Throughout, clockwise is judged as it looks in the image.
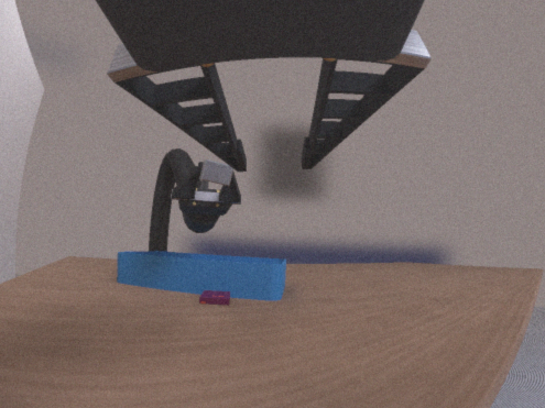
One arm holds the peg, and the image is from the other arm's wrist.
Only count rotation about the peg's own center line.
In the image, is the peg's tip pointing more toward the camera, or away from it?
toward

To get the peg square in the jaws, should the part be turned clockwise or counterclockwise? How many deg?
8 degrees counterclockwise

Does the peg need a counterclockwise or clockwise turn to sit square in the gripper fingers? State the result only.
counterclockwise
